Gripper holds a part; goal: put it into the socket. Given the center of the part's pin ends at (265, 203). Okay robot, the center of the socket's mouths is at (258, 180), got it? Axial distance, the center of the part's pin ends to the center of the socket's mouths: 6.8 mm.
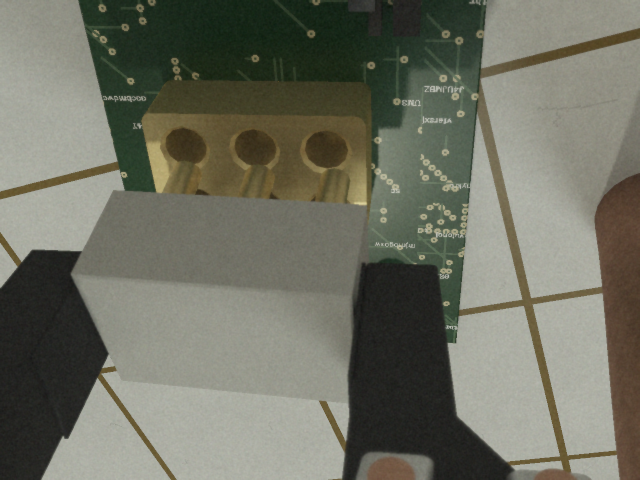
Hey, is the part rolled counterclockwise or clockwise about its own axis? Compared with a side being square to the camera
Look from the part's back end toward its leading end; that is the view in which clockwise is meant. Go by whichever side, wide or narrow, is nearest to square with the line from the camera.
counterclockwise
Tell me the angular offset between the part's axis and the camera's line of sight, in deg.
46.0°
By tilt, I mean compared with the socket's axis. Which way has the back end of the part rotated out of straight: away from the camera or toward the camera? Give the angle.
Away from the camera, 9.7°
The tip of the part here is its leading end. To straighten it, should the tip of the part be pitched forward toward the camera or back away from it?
The tip should be pitched back away from the camera.
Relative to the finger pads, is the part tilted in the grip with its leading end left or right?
right
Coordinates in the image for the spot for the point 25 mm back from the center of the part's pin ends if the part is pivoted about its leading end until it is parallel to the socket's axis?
(232, 305)
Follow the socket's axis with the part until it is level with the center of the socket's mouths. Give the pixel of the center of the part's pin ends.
(272, 180)
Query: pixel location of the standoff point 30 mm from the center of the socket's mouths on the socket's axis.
(217, 296)
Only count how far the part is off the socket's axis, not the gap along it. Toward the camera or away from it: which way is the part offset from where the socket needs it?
Toward
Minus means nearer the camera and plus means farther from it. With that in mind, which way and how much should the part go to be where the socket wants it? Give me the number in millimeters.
+1 mm
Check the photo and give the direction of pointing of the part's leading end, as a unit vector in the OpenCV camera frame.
[0.16, -0.72, 0.67]
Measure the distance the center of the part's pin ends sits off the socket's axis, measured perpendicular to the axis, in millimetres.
2 mm
